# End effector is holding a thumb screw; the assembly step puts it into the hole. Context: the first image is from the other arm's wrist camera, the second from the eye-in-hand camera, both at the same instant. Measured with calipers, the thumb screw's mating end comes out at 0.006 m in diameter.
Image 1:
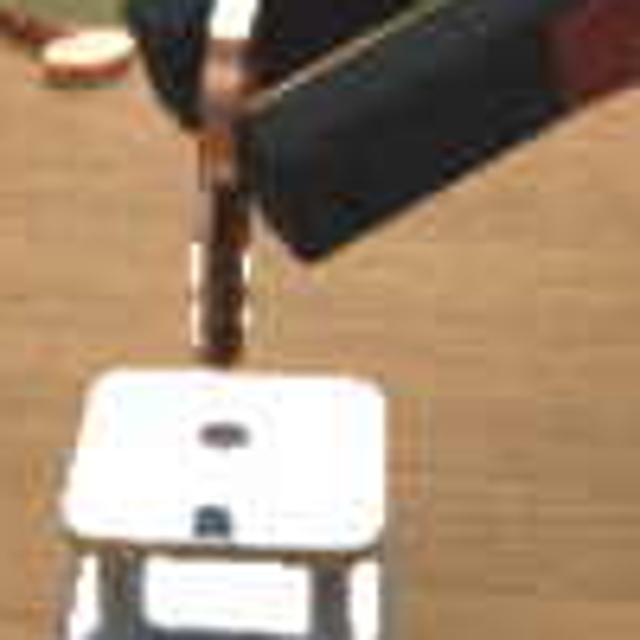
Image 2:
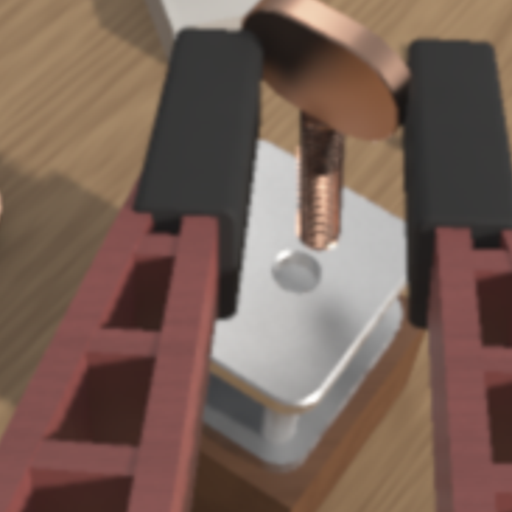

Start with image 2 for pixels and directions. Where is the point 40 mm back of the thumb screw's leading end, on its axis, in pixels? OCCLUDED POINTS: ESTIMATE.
[326, 36]

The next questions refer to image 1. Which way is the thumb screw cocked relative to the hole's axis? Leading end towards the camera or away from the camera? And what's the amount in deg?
Away, 5°

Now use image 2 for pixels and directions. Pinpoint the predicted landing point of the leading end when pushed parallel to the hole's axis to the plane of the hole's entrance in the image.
[310, 273]

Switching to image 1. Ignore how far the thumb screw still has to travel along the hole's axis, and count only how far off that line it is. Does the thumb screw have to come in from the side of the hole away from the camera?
Yes

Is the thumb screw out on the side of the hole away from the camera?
Yes

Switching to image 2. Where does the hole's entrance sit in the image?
[297, 272]

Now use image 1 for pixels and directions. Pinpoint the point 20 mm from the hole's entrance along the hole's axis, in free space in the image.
[224, 287]

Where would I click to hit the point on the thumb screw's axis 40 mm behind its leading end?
[234, 35]

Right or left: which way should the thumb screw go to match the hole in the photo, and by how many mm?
Right, 0.8 mm

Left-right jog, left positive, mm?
-0.8 mm

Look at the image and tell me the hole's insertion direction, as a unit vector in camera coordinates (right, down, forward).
[0.03, 0.81, 0.58]

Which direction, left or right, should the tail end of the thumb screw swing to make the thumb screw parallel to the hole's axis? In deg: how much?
Left, 3°

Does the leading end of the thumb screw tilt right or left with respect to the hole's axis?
Left

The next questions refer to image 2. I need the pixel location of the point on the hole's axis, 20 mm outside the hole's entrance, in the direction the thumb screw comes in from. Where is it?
[313, 189]

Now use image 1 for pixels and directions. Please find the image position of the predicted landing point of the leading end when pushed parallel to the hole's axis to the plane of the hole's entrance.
[217, 427]

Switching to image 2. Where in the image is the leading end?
[318, 233]

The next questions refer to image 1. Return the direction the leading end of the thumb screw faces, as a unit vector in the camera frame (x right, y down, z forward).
[-0.01, 0.76, 0.65]

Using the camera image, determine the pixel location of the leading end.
[217, 356]

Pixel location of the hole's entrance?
[224, 435]

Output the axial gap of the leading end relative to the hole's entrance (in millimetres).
10.0 mm
